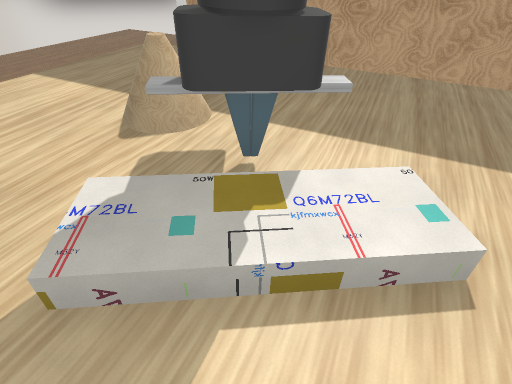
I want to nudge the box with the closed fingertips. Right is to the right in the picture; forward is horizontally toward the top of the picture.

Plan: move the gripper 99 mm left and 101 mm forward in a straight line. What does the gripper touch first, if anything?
The wooden cone
